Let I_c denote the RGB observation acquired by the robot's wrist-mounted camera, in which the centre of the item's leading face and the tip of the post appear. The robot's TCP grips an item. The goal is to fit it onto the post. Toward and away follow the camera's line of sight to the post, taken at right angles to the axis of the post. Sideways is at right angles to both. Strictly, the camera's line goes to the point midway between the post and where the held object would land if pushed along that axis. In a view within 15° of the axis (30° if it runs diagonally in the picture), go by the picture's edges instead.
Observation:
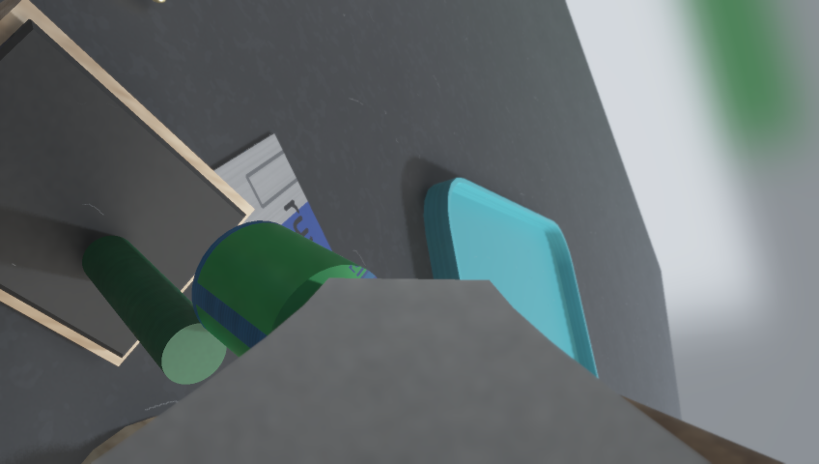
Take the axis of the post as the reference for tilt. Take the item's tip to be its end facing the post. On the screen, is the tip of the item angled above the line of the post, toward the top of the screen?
No
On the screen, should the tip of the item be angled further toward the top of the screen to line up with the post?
Yes
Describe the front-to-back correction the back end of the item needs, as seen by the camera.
Leaning toward the camera
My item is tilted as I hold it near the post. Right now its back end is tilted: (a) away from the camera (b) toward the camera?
a
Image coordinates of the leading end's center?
[251, 280]
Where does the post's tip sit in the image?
[195, 353]
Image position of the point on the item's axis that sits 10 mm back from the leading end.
[288, 305]
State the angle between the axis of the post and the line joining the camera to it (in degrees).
36
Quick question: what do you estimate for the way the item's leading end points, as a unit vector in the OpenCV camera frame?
[-0.67, -0.29, 0.68]
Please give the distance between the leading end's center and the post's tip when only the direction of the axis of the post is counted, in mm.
1.0
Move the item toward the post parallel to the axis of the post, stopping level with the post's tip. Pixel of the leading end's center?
[248, 278]
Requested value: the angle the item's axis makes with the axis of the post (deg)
3
